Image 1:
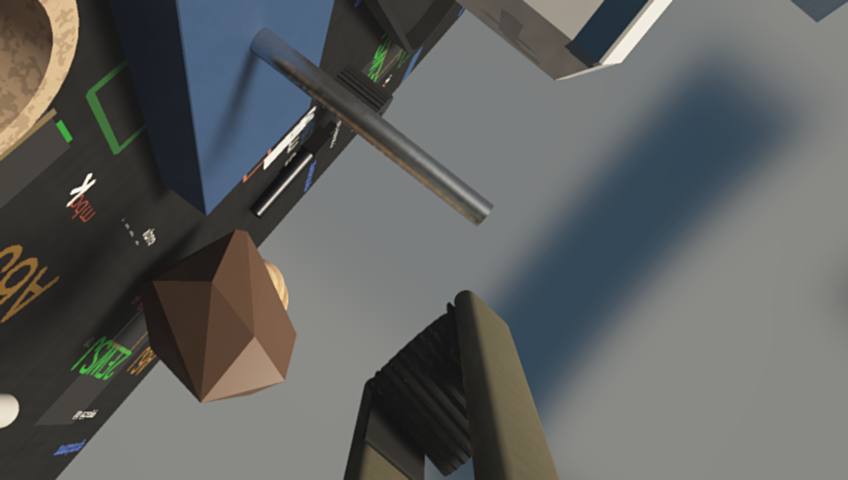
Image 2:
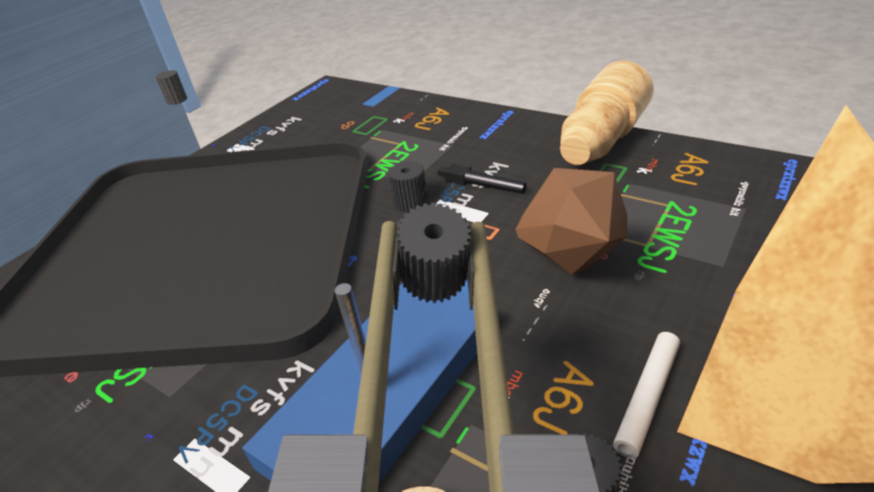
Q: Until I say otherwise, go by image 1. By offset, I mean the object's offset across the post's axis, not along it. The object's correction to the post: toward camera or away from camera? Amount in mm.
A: Toward camera, 4.9 mm.
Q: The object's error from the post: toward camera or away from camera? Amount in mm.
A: Away from camera, 4.9 mm.
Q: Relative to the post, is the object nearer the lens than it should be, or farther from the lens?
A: Farther
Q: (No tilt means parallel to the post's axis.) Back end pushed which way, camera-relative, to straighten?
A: Away from the camera.
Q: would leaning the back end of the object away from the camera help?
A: yes
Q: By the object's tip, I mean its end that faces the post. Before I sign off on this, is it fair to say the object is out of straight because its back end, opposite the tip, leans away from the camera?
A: No
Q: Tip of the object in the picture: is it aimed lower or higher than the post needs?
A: higher
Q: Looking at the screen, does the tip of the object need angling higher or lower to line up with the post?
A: Lower
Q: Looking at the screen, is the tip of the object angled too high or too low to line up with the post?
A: Too high
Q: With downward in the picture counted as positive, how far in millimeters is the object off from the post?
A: +28.2 mm
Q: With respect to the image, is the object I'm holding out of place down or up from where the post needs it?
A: down
